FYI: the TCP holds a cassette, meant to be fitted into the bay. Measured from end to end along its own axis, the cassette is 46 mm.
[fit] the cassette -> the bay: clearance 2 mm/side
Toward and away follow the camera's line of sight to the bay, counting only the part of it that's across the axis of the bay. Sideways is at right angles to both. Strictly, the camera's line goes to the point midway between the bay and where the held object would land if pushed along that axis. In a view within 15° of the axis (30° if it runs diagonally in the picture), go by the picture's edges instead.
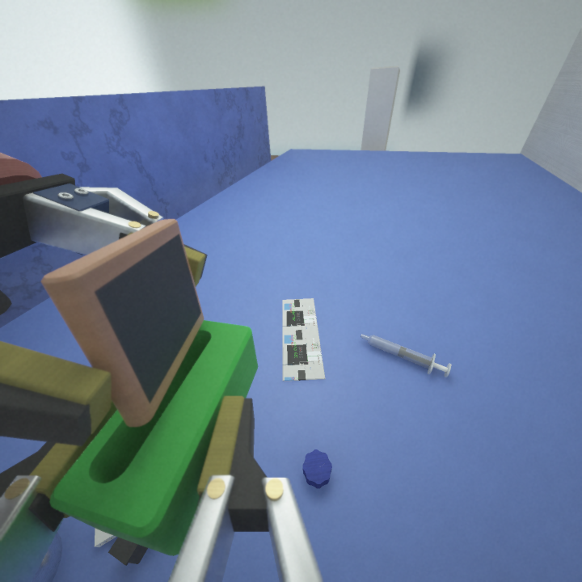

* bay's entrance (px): x=163, y=387
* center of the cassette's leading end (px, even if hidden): x=175, y=358
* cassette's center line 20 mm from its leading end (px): x=158, y=314
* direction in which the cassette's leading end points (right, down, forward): [0.06, 0.88, 0.47]
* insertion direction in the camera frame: [0.03, 0.81, 0.59]
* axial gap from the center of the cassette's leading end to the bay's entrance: 6.0 mm
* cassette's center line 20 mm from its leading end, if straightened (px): x=156, y=319
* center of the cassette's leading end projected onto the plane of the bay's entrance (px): x=179, y=368

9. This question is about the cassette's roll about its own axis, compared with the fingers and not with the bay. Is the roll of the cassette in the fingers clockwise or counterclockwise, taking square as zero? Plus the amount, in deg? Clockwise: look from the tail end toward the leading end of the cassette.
4.5 degrees counterclockwise

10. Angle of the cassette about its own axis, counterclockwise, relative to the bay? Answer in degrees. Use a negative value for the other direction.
13.7

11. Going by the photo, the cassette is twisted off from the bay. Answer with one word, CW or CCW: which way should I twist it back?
CW

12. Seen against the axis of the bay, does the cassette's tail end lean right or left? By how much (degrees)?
3.9 degrees right

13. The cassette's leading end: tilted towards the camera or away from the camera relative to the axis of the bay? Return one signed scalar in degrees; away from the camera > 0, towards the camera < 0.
-7.3

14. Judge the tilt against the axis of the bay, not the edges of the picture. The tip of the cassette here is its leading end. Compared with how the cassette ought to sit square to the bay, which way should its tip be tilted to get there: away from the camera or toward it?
Away from the camera

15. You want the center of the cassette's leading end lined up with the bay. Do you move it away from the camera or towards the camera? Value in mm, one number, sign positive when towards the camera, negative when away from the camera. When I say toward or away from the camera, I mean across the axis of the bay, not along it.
4.1

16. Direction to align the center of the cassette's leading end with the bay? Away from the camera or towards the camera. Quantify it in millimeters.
4.1 mm towards
